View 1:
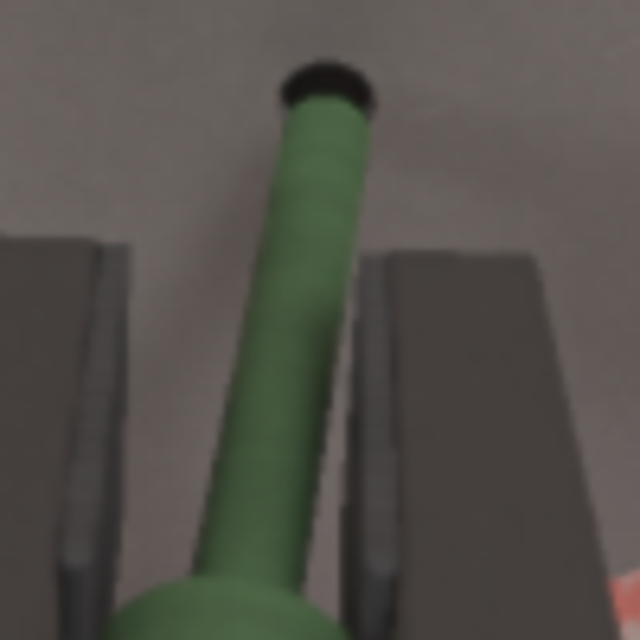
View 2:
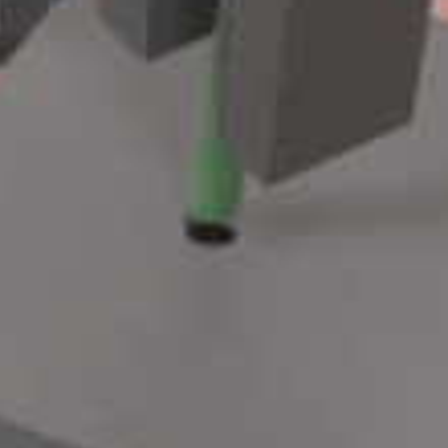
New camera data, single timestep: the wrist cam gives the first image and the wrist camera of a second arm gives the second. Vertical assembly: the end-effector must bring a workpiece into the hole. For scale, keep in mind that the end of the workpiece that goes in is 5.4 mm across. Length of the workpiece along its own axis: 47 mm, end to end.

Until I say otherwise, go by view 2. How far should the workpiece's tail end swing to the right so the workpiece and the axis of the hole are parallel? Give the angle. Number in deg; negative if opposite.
-4

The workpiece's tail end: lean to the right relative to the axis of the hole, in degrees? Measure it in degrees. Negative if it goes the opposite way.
4

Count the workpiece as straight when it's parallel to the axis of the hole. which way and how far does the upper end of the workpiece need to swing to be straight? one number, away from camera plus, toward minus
+5°
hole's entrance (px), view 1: (326, 103)
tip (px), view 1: (326, 135)
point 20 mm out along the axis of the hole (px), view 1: (326, 317)
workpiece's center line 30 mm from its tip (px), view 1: (262, 493)
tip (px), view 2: (214, 203)
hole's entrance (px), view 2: (212, 226)
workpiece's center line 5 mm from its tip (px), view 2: (219, 171)
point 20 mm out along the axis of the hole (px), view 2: (222, 82)
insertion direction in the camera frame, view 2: [-0.05, 0.72, 0.69]
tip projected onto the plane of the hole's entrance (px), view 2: (212, 226)
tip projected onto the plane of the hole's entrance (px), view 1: (326, 103)
